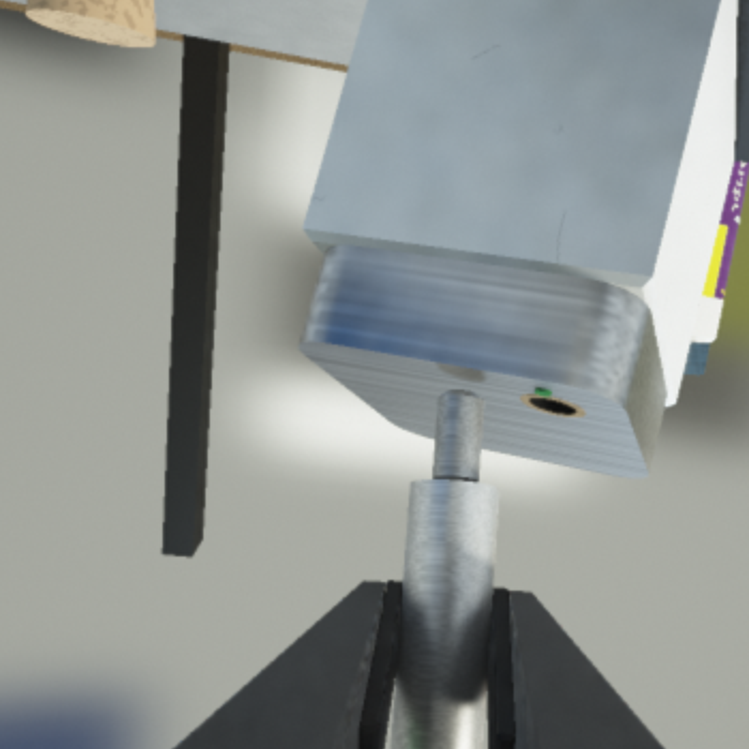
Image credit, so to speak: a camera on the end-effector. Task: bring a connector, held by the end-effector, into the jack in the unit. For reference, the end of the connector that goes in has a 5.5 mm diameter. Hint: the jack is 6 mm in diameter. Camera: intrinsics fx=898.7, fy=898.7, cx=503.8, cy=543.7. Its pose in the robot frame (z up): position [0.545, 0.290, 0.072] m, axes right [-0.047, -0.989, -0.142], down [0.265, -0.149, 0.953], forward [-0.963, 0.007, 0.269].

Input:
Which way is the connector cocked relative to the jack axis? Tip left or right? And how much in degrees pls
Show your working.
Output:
Tip at (461, 393)
30 mm back along its center line: (443, 651)
If it were straight, that would be at (395, 643)
The difference has a component of 48.1 px right
At about 8.77 px/mm, that's 48.1 / 8.77 = 5.5 mm
Its back end leans asin(5.5 / 30) = 11° that way, so its tip points left
Final answer: Left, 11°
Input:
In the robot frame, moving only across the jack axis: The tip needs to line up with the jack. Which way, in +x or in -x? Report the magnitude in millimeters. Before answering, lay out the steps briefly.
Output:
Move right ≈ 10.8 mm, along [-0.01, -0.99, 0.11]
Move away from the camera ≈ 1.7 mm, along [-0.93, 0.05, 0.35]
x: 10.8 × -0.01 + 1.7 × -0.93 = -1.7 mm
Final answer: -x, 1.7 mm
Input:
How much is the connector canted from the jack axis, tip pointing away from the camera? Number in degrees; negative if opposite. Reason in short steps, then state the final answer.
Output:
If it were straight, the connector would be seen about 76° from end-on
It's seen about 76° from end-on
Its back end leans 76 - 76 = 0°
Final answer: 0
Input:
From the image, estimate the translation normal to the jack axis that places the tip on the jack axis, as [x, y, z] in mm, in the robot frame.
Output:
[-1.7, -10.6, 1.8]
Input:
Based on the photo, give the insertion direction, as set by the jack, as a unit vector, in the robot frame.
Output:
[-0.36, -0.10, -0.93]
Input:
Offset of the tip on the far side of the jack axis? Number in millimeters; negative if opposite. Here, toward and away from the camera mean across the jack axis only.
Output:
-1.7
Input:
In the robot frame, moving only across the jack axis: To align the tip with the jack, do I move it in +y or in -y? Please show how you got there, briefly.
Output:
Move right ≈ 10.8 mm, along [-0.01, -0.99, 0.11]
Move away from the camera ≈ 1.7 mm, along [-0.93, 0.05, 0.35]
y: 10.8 × -0.99 + 1.7 × 0.05 = -10.6 mm
Final answer: -y
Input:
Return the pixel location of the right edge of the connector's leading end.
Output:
(477, 395)
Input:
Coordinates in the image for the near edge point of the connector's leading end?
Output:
(461, 389)
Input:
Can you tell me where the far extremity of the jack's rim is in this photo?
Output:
(550, 411)
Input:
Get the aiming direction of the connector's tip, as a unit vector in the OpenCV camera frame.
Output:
[0.07, -0.99, 0.08]
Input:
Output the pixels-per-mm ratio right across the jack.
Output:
8.4
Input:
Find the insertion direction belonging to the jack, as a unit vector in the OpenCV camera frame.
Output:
[0.25, -0.96, 0.09]
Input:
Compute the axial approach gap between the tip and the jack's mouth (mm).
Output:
1.8 mm
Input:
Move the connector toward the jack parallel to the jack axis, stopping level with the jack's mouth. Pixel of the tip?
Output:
(465, 379)
